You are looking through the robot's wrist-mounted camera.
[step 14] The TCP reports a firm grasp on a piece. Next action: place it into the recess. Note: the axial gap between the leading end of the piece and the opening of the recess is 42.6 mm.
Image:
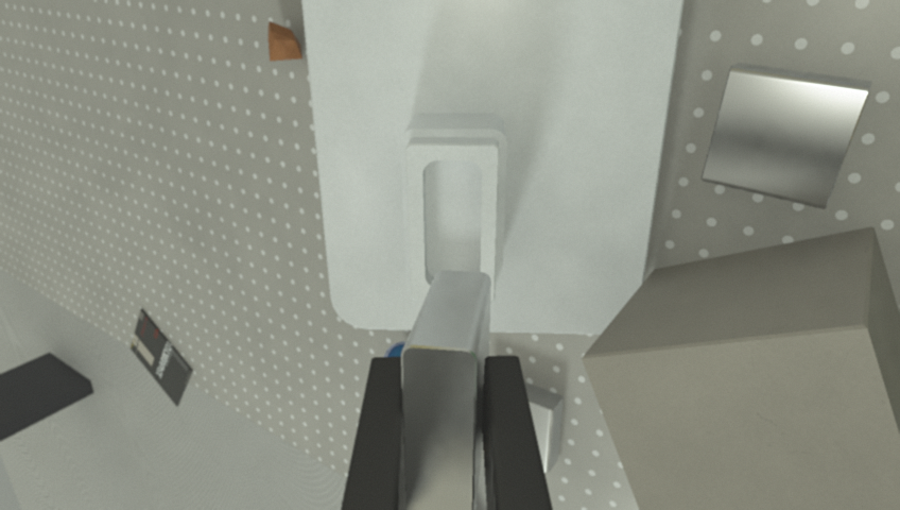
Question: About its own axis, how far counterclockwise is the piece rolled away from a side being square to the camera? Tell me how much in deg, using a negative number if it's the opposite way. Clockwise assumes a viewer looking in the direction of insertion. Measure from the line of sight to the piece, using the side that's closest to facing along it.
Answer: 11
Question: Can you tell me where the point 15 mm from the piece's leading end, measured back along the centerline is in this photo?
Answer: [451, 388]
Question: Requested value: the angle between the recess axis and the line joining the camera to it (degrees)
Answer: 22
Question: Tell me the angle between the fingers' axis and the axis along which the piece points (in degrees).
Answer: 23
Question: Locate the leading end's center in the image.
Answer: [461, 346]
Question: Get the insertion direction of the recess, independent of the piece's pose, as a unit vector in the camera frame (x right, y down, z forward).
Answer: [0.05, -0.41, 0.91]
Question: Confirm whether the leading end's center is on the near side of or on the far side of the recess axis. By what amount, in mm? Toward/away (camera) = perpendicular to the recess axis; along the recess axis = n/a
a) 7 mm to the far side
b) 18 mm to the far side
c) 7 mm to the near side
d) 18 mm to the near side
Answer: a
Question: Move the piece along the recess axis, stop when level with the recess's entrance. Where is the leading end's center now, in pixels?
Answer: [467, 253]
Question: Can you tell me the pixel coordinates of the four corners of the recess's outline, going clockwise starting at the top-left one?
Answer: [422, 160], [482, 160], [480, 289], [425, 288]
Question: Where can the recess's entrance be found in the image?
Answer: [452, 227]
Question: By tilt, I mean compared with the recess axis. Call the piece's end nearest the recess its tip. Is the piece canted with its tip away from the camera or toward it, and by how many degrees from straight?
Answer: Tip away from the camera, 5°
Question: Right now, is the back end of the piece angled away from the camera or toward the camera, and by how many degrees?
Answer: Toward the camera, 5 degrees
